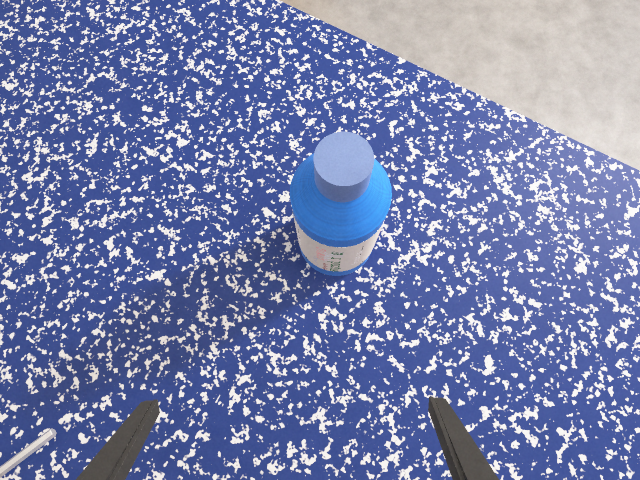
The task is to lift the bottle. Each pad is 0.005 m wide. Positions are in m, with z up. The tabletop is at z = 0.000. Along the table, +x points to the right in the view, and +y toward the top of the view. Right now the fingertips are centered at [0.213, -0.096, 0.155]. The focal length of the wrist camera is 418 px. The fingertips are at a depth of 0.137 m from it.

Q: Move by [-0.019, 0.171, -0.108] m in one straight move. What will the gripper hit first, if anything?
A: The bottle
